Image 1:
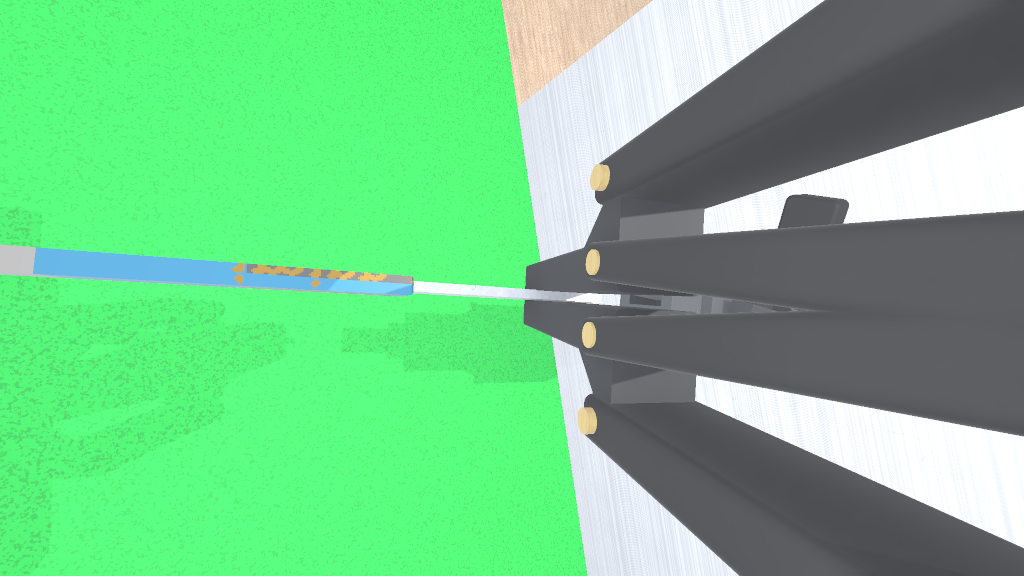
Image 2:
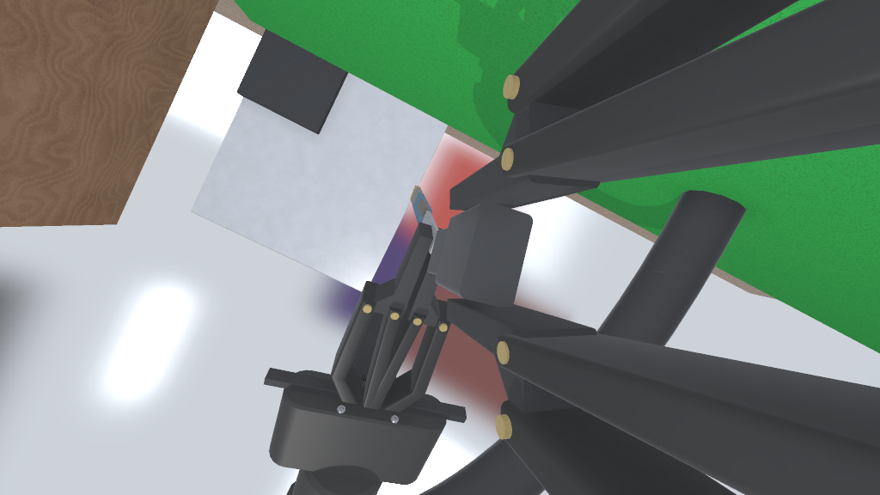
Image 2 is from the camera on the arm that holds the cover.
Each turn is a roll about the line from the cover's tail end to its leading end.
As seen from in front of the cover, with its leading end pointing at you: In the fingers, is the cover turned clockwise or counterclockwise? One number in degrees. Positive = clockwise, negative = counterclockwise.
-13
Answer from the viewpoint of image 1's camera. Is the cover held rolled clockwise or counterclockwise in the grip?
counterclockwise
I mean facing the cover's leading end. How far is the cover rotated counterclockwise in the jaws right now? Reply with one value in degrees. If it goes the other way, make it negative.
+13
